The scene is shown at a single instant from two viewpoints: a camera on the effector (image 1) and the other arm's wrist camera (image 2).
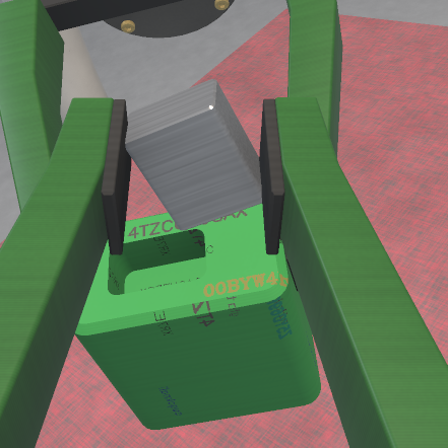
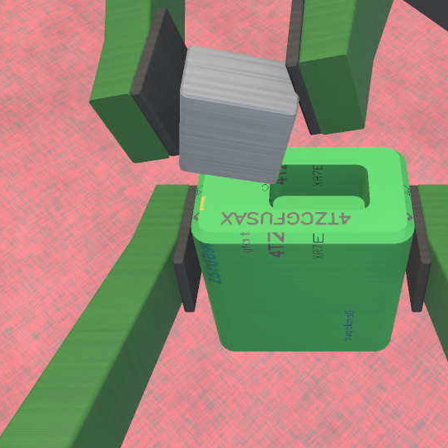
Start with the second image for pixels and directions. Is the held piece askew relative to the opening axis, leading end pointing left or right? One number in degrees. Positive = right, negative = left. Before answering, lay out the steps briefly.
Leading end at x=230, y=155
20 mm back along its center line: x=239, y=98
If it were straight, that would be at x=219, y=79
The difference has a component of 19.7 px right
At about 5.33 px/mm, that's 19.7 / 5.33 = 3.7 mm
Its rear end leans asin(3.7 / 20) = 11° that way, so its leading end points left
Final answer: -11

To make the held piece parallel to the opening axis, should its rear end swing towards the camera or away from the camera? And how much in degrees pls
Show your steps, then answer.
If it were straight, the held piece would be seen about 46° from end-on
It's seen about 33° from end-on
Its rear end leans 46 - 33 = 13° towards the camera, so its leading end points away from the camera
Final answer: Away, 13 degrees

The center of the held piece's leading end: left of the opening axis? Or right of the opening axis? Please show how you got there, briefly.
Leading end at x=230, y=155, opening at x=319, y=186
Gap along the axis ≈ 12.9 mm
Pushed straight in, it lands at x=236, y=195
Its miss has a component of 82.9 px left
Scale that way ≈ 4.26 px/mm
Offset = 82.9 / 4.26 = 19.5 mm
Final answer: Left

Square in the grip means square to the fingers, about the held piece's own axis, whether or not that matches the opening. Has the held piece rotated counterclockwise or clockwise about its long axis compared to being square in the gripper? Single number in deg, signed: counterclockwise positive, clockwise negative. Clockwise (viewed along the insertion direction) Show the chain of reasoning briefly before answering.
Across its leading end, its midline runs from x=184, y=148 to x=276, y=162
Square in the fingers, that would run from x=183, y=150 to x=276, y=160
So it's rolled about 3° clockwise
Final answer: -3

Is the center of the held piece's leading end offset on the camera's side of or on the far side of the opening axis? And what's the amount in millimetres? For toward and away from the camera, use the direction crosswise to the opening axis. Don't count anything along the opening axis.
Camera's side, 1.1 mm

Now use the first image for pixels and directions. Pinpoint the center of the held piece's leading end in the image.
x=223, y=200

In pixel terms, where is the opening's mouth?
x=156, y=261

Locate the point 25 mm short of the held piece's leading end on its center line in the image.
x=169, y=112

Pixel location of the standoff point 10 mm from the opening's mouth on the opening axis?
x=143, y=236

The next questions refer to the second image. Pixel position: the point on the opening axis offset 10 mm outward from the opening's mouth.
x=319, y=156

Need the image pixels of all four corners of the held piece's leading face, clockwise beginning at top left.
x=187, y=127, x=278, y=141, x=274, y=184, x=180, y=170

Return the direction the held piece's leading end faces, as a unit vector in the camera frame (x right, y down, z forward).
[-0.20, 0.41, 0.89]

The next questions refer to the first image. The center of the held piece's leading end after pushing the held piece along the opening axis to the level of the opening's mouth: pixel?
x=236, y=235
